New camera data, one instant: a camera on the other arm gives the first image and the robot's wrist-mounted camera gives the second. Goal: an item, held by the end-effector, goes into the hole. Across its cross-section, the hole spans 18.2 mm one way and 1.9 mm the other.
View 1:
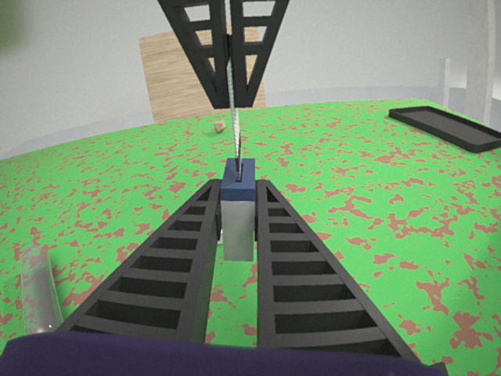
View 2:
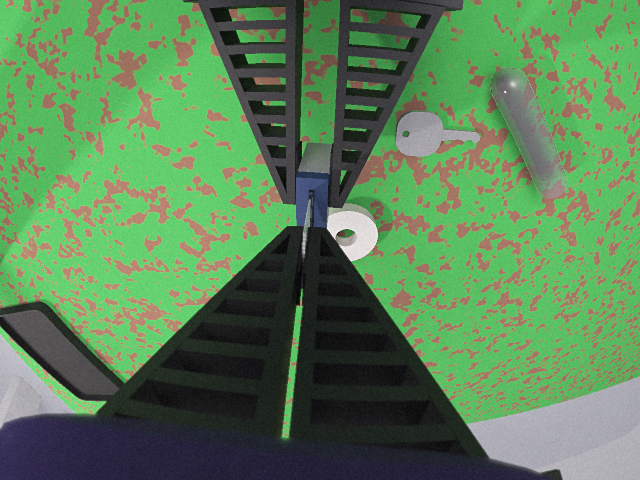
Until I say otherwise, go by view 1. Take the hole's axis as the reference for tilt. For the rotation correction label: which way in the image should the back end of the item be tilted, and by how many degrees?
Right, 4°

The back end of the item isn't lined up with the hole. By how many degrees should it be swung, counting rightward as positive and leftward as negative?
+4°

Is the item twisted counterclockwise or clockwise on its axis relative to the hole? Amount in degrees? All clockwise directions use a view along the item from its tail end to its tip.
0°

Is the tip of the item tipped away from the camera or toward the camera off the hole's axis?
Away

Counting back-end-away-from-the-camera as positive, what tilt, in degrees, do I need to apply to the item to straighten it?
15 degrees
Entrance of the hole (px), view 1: (239, 171)
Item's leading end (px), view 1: (239, 165)
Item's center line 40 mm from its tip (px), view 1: (230, 63)
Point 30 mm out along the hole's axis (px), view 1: (239, 94)
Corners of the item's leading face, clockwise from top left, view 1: (239, 151), (241, 151), (240, 180), (237, 180)
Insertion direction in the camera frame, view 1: [-0.01, 0.88, 0.47]
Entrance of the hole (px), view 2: (311, 210)
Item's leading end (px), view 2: (310, 213)
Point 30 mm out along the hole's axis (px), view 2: (301, 261)
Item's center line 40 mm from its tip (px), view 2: (303, 260)
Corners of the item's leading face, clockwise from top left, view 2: (309, 191), (312, 191), (311, 234), (308, 234)
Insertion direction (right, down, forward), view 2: [0.10, -0.62, 0.78]
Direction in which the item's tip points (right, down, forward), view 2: [0.04, -0.39, 0.92]
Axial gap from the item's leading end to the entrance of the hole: 2.9 mm
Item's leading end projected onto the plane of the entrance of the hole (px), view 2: (311, 209)
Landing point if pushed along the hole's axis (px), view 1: (239, 171)
